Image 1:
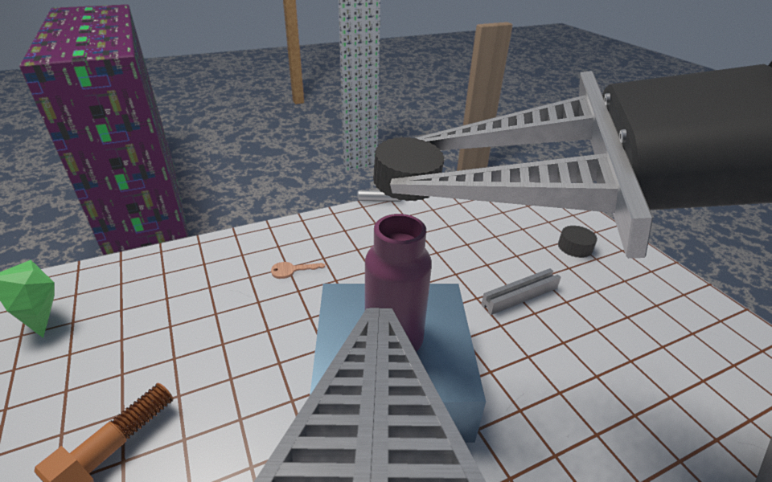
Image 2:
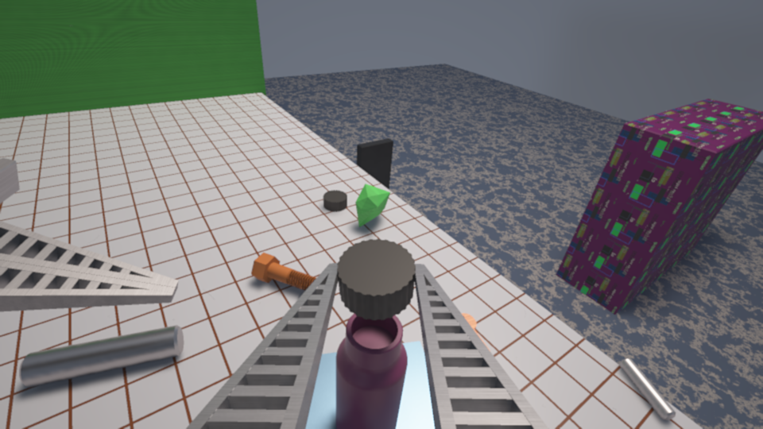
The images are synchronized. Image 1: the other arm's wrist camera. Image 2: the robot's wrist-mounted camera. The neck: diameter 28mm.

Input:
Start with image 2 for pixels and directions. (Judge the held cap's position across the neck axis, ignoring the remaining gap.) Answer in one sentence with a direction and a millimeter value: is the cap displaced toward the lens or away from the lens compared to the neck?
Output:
It is displaced 2 mm toward the lens.
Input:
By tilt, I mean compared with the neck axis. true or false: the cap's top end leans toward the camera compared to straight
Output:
true
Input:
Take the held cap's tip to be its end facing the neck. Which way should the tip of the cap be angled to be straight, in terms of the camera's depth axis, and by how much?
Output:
Toward the camera, 4°
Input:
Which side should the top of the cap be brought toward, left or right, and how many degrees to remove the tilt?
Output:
Right, 4°
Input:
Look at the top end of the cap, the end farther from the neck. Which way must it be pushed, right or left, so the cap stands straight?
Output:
Right
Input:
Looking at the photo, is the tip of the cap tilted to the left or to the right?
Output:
To the right.
